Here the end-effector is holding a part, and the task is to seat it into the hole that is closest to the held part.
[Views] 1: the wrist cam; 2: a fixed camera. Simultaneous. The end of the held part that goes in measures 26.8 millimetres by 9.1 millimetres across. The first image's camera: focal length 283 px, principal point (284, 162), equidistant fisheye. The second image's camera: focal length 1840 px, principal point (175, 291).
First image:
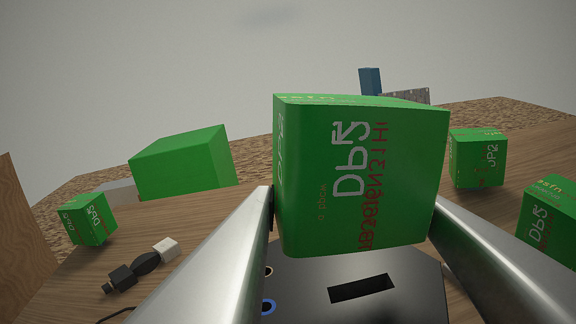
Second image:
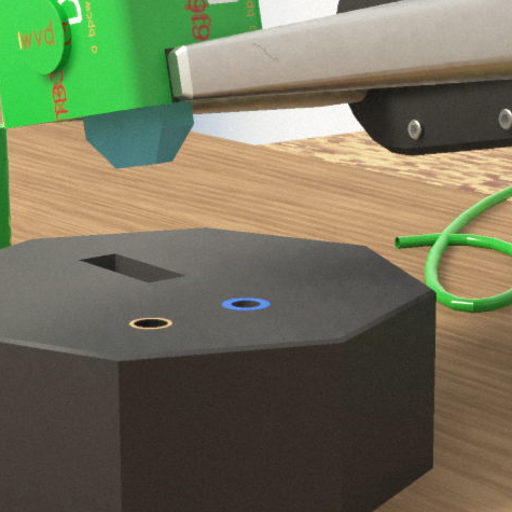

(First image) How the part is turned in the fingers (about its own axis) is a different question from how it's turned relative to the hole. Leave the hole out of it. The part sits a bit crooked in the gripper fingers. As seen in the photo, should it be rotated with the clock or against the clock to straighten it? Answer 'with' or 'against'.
with

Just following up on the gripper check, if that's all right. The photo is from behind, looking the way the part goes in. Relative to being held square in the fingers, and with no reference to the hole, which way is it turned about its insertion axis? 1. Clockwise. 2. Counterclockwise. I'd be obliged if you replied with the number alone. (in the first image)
2

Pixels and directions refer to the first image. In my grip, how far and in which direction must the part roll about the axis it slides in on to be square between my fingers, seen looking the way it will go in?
8° clockwise

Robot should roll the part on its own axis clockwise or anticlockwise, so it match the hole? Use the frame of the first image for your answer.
clockwise

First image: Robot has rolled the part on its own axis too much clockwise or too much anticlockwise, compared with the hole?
anticlockwise

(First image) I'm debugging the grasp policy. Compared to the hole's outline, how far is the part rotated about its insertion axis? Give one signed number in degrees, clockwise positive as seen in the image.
-4°

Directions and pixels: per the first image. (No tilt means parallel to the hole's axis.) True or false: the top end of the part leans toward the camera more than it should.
False

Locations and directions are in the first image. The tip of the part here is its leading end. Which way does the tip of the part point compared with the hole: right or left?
Left

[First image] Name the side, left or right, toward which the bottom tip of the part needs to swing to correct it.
right

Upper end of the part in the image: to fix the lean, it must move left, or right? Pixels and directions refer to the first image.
left

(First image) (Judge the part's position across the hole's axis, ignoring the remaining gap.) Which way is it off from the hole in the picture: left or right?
Left
